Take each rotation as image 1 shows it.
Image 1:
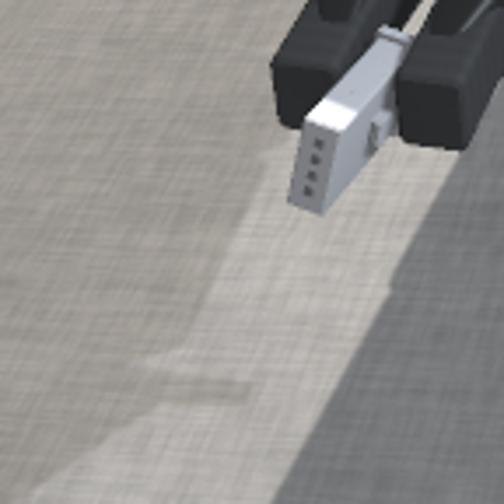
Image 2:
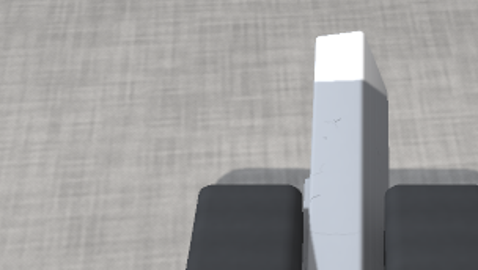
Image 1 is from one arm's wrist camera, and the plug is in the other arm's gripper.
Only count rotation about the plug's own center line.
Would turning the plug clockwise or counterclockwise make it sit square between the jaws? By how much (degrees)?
counterclockwise, 13 deg

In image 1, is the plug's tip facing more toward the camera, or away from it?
toward

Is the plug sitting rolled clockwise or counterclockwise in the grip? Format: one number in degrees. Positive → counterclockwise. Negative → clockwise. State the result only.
-13
